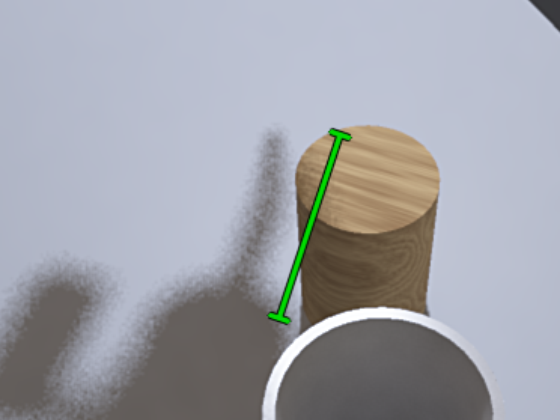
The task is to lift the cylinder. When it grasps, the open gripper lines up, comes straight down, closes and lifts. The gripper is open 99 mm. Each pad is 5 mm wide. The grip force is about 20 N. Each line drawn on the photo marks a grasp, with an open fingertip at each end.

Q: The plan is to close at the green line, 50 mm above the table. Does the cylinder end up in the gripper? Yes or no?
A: No
